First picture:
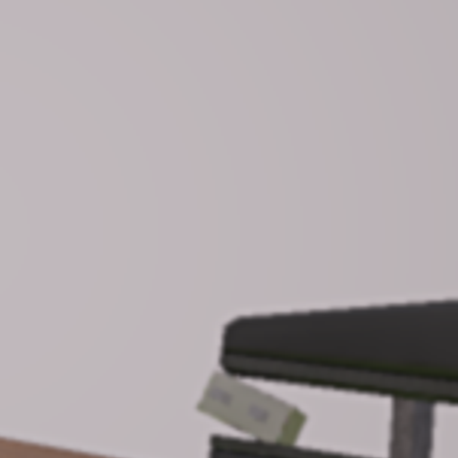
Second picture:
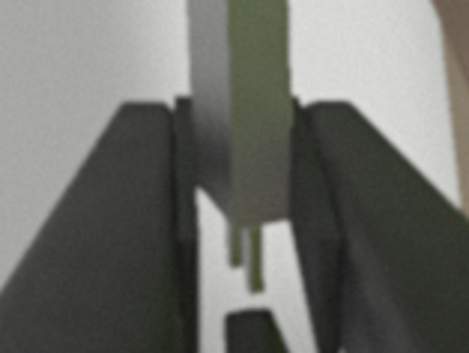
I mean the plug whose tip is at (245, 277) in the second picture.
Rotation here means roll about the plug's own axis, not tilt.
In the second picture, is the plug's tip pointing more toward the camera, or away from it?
Away
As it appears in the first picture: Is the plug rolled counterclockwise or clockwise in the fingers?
Clockwise
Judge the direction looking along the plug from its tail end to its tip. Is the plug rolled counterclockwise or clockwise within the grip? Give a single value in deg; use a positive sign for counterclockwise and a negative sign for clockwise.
+18
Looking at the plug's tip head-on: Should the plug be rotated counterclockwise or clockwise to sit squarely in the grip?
Counterclockwise
